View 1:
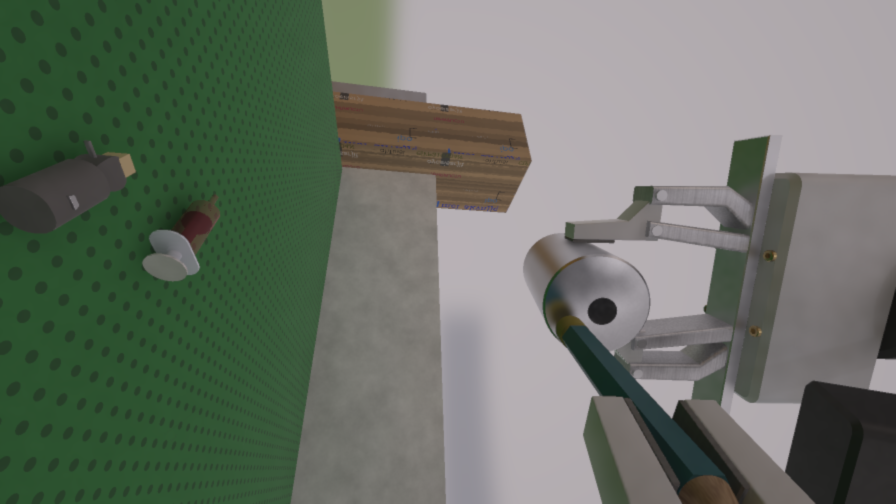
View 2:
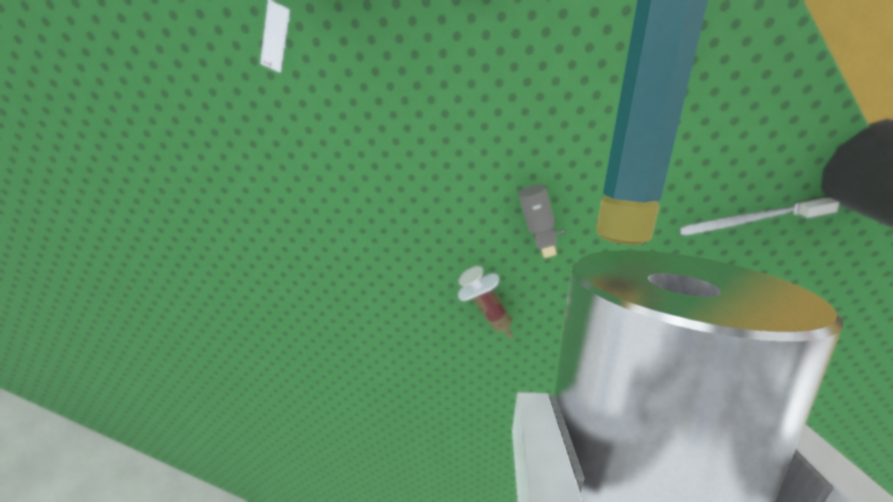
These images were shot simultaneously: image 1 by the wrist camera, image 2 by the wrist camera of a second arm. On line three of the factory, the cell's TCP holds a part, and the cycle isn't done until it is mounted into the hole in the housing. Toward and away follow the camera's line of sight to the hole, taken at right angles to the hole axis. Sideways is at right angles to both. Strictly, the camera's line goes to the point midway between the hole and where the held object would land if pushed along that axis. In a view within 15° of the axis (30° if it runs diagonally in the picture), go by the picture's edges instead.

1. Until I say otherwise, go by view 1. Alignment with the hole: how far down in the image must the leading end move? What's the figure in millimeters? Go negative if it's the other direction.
-5.1
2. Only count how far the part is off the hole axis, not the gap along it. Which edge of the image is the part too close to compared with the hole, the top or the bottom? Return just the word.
bottom
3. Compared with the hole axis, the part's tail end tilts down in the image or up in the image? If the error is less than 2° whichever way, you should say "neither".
neither
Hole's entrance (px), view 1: (602, 311)
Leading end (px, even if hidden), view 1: (568, 328)
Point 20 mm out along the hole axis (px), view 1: (623, 333)
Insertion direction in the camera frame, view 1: [0.09, -0.18, 0.98]
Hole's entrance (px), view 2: (682, 284)
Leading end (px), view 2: (622, 238)
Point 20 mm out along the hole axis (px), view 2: (710, 166)
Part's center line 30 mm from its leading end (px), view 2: (655, 76)
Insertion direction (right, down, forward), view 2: [-0.03, 0.96, 0.29]
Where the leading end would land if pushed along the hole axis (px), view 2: (618, 260)
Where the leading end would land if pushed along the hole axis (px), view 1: (565, 323)
